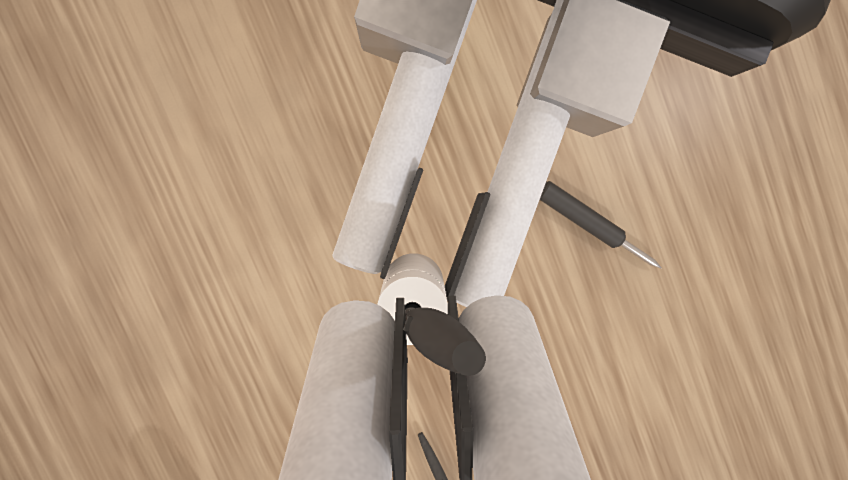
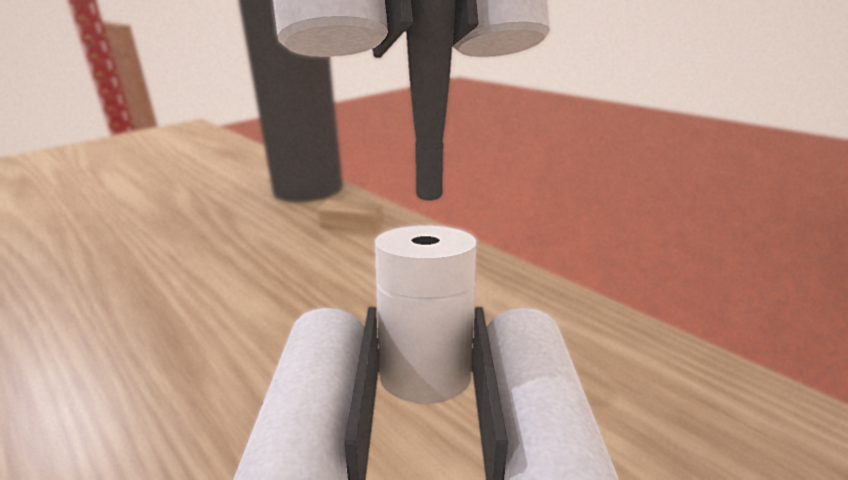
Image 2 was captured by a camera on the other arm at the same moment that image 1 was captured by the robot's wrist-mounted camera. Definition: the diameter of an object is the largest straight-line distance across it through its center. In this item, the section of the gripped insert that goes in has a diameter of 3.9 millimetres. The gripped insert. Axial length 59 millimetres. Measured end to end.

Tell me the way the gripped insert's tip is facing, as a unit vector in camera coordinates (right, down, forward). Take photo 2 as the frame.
[0.00, 0.81, 0.59]
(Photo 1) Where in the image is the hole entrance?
(412, 311)
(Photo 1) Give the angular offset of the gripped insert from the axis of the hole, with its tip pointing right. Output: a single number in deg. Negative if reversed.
-5
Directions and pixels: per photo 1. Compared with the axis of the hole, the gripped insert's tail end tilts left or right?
Right
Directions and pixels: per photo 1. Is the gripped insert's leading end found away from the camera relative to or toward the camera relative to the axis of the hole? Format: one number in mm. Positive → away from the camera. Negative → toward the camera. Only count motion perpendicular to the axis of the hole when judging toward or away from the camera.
-1
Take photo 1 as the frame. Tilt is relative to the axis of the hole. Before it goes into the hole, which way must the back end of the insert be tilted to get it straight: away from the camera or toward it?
The back end must be tilted 16° away from the camera.
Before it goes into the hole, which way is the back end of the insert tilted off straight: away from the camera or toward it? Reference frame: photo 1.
The back end is tilted 16° toward the camera.
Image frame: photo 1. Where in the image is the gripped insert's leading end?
(411, 317)
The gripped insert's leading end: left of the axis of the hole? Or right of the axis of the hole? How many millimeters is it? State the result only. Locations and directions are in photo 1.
0 mm
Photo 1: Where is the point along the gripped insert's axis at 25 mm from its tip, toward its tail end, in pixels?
(425, 327)
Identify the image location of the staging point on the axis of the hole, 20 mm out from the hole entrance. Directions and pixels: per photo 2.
(425, 100)
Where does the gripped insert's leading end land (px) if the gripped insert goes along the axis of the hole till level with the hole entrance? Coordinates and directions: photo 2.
(429, 242)
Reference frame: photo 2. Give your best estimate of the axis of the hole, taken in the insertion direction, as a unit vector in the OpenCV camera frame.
[0.00, 0.94, 0.33]
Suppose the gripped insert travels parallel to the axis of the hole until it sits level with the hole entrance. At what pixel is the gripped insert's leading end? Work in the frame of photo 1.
(411, 305)
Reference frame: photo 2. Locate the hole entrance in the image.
(425, 240)
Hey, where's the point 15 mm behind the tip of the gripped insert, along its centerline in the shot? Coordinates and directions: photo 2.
(429, 90)
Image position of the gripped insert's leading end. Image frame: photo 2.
(429, 194)
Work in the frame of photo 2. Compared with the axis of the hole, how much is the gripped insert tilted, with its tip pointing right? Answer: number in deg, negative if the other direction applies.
0
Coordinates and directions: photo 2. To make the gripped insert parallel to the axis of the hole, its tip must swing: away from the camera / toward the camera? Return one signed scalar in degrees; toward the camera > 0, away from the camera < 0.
17
